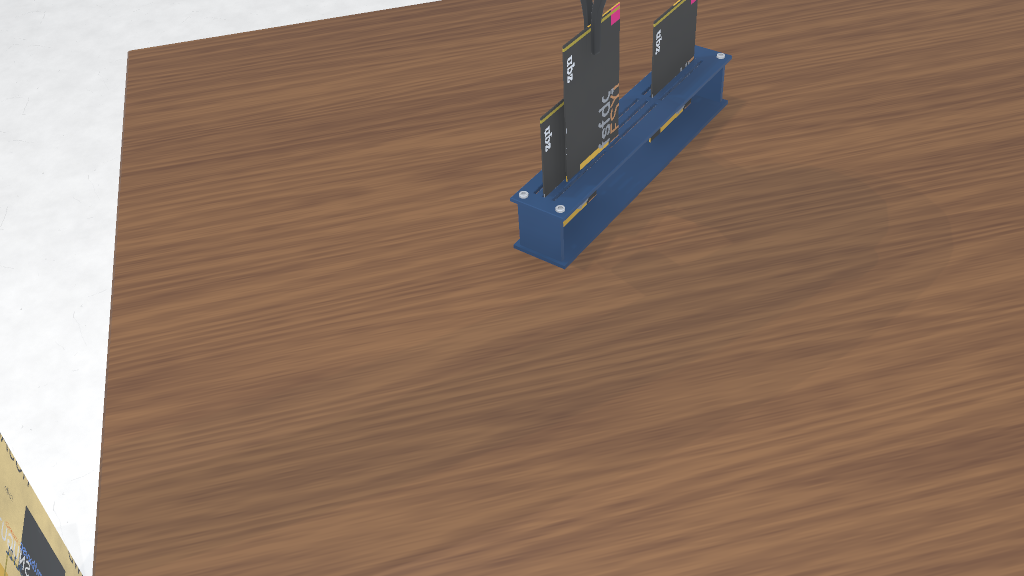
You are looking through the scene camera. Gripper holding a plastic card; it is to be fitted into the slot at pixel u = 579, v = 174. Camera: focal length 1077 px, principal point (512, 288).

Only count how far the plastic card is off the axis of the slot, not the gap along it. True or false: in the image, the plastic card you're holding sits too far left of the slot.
False
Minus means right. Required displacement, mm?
7.7 mm
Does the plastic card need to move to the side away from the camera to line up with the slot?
No
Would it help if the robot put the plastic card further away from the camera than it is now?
No
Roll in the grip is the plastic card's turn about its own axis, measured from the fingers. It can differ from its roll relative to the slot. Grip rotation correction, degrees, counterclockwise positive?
-13°
